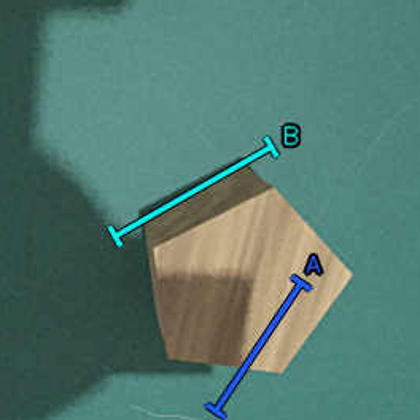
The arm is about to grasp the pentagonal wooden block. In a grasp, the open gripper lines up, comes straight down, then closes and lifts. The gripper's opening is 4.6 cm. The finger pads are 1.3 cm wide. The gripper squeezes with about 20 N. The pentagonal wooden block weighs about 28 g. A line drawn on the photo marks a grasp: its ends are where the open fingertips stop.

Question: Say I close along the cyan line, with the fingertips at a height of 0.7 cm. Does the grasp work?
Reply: Yes
